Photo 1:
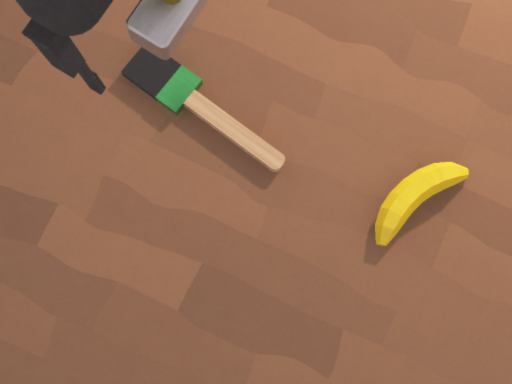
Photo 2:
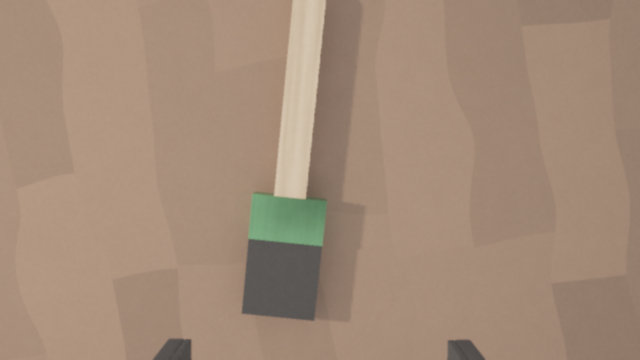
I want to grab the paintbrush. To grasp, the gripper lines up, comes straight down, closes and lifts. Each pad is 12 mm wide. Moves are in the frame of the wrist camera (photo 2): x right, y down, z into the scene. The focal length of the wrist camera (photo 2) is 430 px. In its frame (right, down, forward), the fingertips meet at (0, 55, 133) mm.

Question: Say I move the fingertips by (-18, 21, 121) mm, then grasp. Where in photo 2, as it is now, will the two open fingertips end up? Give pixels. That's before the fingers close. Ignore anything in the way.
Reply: (222, 308) and (356, 308)

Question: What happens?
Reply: It's held firmly, and lifts cleanly.

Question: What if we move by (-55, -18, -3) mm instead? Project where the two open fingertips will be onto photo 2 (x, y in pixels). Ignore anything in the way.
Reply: (7, 300) and (268, 301)

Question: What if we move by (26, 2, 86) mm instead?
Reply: (293, 291) and (448, 292)
